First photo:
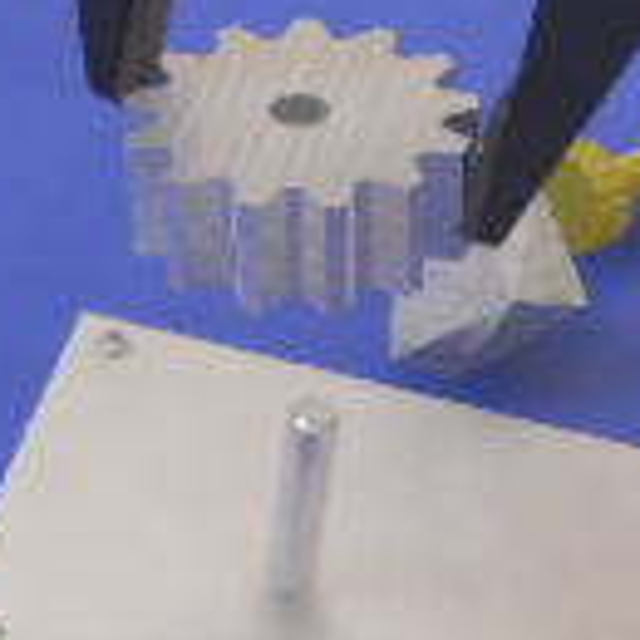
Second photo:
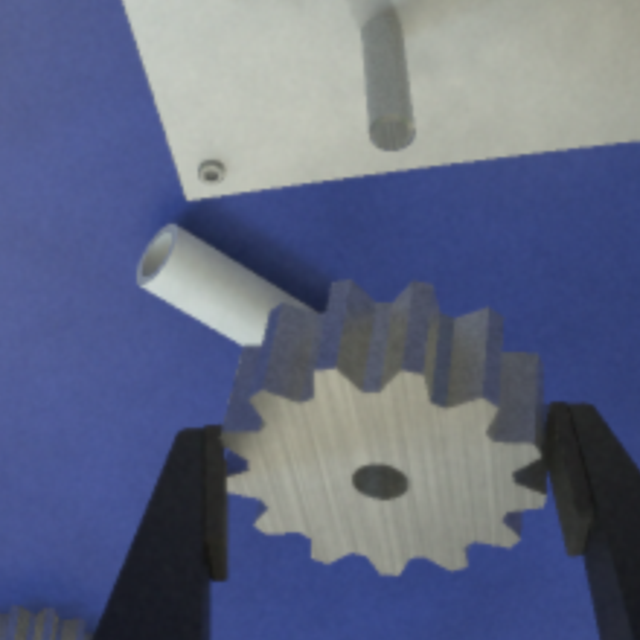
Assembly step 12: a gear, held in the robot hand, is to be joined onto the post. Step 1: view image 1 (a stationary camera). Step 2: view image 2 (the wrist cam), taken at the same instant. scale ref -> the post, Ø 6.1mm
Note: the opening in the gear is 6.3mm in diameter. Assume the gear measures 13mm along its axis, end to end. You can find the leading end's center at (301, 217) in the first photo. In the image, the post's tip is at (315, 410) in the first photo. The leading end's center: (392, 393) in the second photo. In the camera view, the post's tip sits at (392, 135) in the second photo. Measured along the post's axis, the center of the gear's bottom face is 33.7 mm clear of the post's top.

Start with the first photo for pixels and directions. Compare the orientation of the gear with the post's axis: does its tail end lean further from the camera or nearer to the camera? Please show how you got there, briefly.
Leading end at (301, 217)
10 mm back along its center line: (300, 134)
If it were straight, that would be at (313, 138)
The difference has a component of 2.6 px further from the camera
At about 5.7 px/mm, that's 2.6 / 5.7 = 0.5 mm
Its tail end leans asin(0.5 / 10) = 3° that way, so its leading end points nearer to the camera
=> further

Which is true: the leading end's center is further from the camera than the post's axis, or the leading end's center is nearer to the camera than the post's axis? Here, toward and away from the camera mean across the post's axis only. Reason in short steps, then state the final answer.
The first photo: leading end at (301, 217), post at (315, 410)
The second photo: leading end at (392, 393), post at (392, 135)
Let g be the gap along the axis, d the offset away from the first photo's camera, and s the offset to the right in the first photo
s ≈ -4.6 mm
In the first photo it looks 19.3 mm out along the axis: 0.77 g + 0.63 d = 19.3
In the second photo it looks 29.3 mm out along the axis: 0.6 g - 0.78 d - 0.15 s = 29.3
Solving: g = 33.8 mm, d = -10.7 mm
=> nearer

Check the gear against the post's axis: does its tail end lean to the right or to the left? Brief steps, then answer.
Leading end at (301, 217)
10 mm back along its center line: (300, 134)
If it were straight, that would be at (313, 138)
The difference has a component of 14.1 px to the left
At about 9.87 px/mm, that's 14.1 / 9.87 = 1.4 mm
Its tail end leans asin(1.4 / 10) = 8° that way, so its leading end points to the right
=> left
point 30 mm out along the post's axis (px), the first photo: (350, 192)
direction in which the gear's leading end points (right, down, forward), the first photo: [0.02, 0.85, 0.52]
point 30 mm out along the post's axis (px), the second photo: (407, 299)
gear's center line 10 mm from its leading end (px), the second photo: (383, 461)
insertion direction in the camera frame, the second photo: [0.05, -0.74, 0.67]
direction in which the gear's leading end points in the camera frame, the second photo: [0.20, -0.73, 0.65]
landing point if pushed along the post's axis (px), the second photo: (380, 204)
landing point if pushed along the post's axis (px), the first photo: (263, 465)

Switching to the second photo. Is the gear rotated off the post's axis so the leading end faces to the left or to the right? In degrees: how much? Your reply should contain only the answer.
9° right

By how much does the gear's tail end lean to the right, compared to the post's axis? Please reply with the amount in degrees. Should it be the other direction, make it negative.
-9

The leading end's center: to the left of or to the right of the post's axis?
left

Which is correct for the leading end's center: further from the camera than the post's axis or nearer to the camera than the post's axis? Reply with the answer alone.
further
